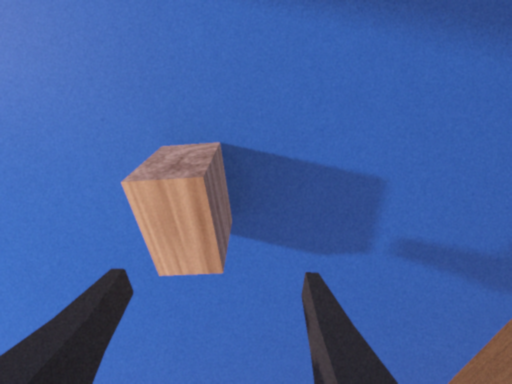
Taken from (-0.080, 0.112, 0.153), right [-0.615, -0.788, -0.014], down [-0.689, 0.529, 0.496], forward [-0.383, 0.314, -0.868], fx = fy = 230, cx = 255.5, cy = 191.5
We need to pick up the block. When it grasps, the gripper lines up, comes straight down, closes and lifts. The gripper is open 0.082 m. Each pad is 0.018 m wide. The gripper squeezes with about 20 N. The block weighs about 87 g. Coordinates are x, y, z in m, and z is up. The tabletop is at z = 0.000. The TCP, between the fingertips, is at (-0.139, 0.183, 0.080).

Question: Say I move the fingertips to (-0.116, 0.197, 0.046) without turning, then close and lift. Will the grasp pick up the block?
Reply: Yes.

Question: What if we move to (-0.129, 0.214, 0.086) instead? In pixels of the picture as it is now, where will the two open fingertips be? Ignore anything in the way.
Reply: (66, 306) and (238, 309)

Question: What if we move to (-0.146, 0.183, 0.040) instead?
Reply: (168, 234) and (298, 237)

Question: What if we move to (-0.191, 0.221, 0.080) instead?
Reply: (161, 351) and (295, 354)
